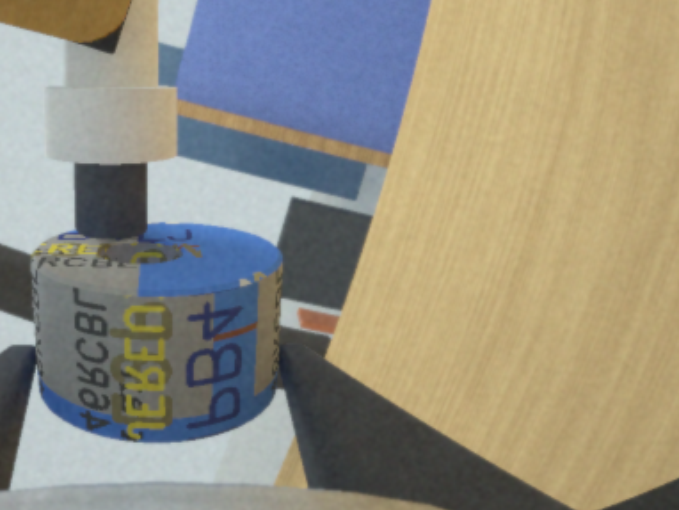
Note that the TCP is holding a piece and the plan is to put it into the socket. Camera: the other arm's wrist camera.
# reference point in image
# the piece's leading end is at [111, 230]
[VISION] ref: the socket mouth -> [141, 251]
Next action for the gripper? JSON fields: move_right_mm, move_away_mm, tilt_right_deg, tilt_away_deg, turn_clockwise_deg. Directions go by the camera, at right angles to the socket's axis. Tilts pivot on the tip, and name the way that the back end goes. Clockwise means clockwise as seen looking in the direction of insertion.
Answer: {"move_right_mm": 5.3, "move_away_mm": -14.1, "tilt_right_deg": 0, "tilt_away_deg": 0, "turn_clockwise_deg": 0}

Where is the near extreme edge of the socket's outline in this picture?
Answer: [142, 263]

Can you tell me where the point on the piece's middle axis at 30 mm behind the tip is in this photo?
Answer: [110, 75]

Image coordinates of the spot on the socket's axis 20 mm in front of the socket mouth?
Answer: [140, 135]

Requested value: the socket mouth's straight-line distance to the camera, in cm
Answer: 11.0 cm

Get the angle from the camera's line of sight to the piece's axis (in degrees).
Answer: 76°

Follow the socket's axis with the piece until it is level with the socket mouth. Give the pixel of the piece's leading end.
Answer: [111, 231]

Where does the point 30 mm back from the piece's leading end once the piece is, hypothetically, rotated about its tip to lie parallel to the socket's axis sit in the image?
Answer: [110, 75]

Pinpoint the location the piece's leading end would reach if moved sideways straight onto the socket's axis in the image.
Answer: [141, 250]
